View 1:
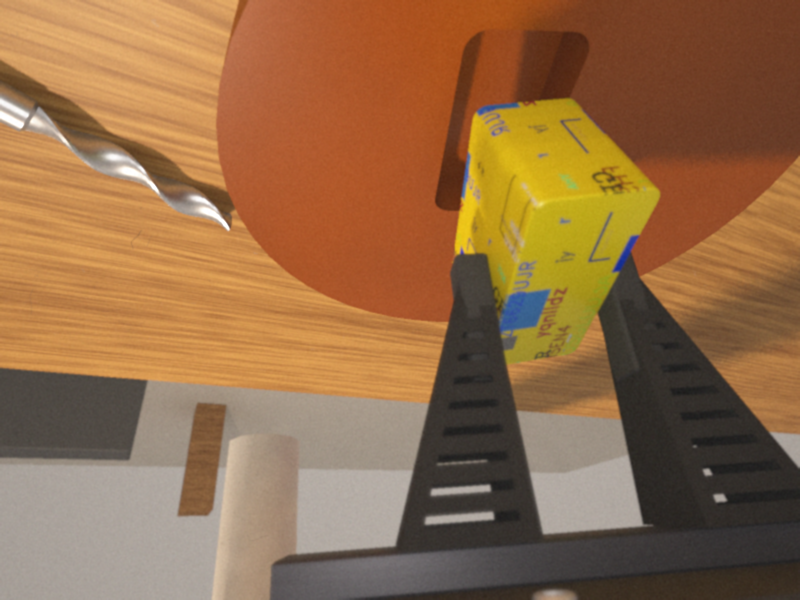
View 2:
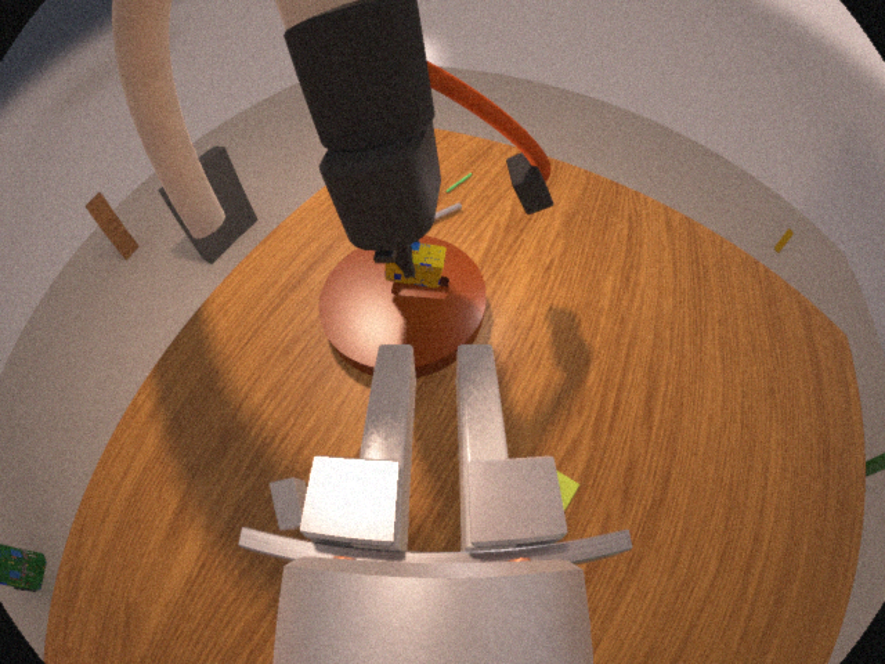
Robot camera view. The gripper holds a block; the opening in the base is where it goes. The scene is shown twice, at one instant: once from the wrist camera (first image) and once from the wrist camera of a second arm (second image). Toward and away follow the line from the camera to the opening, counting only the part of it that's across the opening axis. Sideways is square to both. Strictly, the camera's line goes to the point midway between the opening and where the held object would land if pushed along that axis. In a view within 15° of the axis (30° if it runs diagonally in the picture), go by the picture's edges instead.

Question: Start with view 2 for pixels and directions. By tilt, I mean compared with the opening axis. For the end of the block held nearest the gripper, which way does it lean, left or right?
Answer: right
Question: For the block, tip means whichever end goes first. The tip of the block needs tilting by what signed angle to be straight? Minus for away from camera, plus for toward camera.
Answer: +9°
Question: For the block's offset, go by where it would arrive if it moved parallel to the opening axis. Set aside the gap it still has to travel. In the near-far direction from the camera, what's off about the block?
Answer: It's too far from the camera.
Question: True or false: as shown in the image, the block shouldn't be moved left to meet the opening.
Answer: True
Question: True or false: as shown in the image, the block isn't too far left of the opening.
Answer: False
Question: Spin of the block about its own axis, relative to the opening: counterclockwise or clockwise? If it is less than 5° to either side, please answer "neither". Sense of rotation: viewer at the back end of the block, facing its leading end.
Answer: neither
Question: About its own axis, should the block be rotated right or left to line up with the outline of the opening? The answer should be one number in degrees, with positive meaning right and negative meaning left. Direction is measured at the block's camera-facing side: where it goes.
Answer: -2
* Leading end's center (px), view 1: (505, 198)
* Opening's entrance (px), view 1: (499, 138)
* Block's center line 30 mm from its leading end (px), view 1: (556, 288)
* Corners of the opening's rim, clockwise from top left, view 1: (467, 28), (597, 32), (521, 210), (432, 211)
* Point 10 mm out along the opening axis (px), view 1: (507, 166)
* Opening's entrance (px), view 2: (420, 285)
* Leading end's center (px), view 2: (413, 274)
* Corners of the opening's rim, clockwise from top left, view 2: (396, 272), (449, 276), (446, 299), (390, 294)
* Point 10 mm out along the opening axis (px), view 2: (419, 278)
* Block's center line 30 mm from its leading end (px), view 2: (415, 254)
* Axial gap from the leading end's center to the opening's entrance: 15 mm
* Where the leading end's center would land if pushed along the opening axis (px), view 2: (414, 284)
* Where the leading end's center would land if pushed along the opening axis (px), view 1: (494, 155)
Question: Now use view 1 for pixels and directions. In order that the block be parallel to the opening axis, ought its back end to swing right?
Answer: No
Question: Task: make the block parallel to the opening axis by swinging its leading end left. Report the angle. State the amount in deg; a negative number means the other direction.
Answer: -10
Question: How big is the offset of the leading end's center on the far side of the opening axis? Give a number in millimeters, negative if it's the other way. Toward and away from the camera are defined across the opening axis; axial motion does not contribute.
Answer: +5
